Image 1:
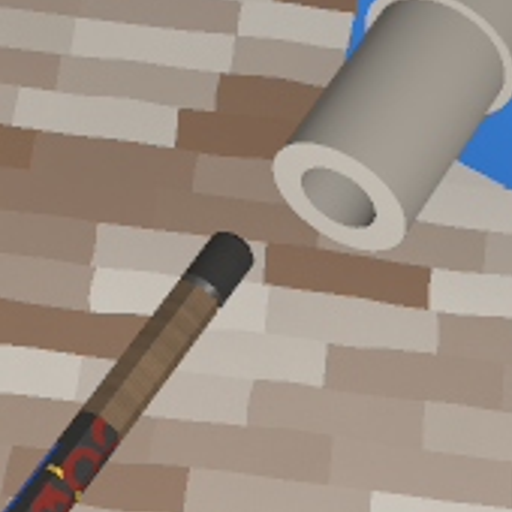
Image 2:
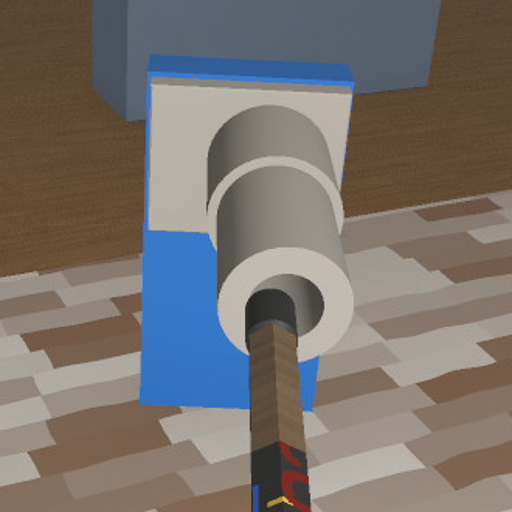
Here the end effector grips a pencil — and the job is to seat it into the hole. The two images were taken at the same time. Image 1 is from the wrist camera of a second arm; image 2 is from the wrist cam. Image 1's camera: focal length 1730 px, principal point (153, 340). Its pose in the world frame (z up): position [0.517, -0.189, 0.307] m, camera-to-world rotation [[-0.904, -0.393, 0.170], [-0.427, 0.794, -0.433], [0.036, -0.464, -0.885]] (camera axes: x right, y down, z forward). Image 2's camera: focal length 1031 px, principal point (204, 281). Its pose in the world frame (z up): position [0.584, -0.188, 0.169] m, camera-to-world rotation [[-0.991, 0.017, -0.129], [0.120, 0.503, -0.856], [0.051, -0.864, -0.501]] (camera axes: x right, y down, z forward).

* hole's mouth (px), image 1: (338, 198)
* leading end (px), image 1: (236, 245)
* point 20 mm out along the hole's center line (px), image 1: (274, 289)
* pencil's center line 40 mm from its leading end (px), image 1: (80, 452)
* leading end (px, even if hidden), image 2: (269, 306)
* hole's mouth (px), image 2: (285, 307)
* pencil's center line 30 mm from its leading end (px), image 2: (276, 436)
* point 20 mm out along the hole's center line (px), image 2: (293, 373)
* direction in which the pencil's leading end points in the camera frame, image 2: [0.03, -0.51, 0.86]
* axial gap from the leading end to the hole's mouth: 24.9 mm
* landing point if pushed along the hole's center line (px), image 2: (262, 229)
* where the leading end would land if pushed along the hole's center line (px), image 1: (321, 128)
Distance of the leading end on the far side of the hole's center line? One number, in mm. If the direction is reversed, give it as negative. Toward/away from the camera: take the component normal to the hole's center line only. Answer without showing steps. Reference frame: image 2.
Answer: -15.9
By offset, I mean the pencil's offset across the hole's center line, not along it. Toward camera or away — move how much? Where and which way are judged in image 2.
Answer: 15.9 mm away from the camera.
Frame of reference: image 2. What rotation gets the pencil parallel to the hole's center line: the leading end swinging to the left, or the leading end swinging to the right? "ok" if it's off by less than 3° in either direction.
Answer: ok
